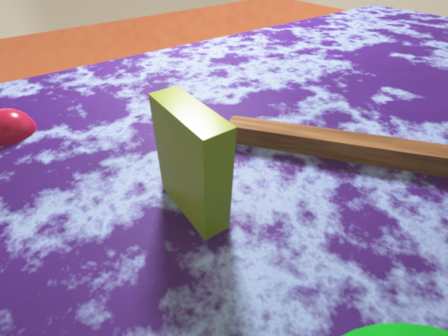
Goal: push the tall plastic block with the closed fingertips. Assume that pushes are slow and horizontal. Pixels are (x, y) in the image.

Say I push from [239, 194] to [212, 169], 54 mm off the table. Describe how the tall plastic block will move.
It slides along with almost no turn.
